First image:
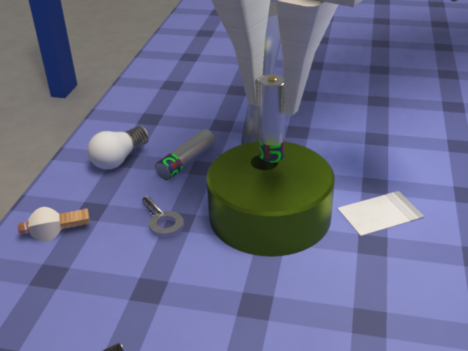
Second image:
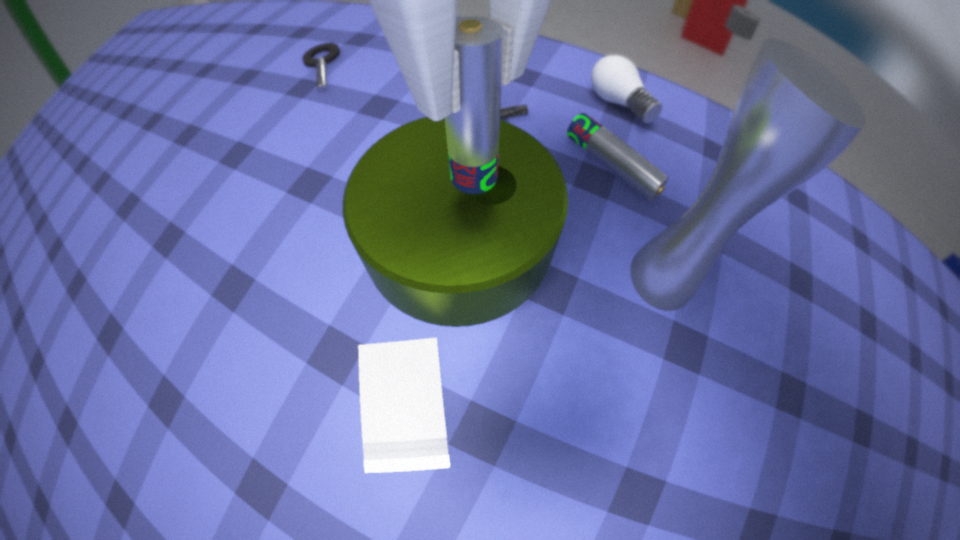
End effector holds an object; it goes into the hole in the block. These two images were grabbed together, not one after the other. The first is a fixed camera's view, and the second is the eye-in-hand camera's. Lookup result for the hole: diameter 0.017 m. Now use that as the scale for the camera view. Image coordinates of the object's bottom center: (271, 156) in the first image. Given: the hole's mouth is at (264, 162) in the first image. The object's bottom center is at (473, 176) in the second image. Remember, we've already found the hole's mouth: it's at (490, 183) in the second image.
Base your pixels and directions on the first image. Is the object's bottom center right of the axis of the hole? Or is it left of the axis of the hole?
Right
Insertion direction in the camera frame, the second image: [0.00, 0.44, 0.90]
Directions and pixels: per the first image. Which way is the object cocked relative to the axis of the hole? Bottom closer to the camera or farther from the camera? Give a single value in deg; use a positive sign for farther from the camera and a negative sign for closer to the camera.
+1
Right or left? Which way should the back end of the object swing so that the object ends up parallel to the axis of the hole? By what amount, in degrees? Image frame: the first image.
0°
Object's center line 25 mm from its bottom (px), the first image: (272, 119)
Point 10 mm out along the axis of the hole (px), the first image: (264, 148)
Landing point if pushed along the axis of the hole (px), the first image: (271, 166)
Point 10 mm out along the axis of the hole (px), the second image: (491, 163)
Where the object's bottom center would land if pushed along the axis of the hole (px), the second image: (473, 191)
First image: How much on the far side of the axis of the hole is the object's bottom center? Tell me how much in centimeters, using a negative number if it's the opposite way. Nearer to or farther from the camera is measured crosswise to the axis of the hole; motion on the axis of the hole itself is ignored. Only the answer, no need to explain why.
-0.43
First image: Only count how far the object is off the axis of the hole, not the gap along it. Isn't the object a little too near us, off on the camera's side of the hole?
Yes
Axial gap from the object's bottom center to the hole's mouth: 0.73 cm
